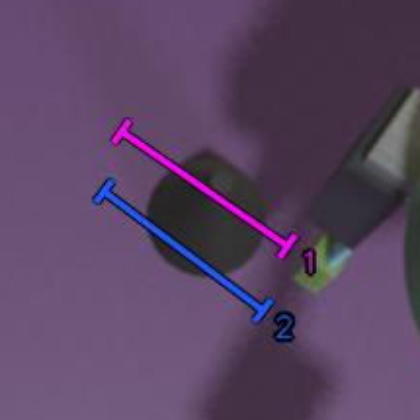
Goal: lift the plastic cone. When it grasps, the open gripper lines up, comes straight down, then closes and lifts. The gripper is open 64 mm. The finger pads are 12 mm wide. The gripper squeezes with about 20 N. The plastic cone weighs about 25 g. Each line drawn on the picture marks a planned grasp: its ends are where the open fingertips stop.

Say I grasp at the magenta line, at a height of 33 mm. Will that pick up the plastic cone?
Yes.
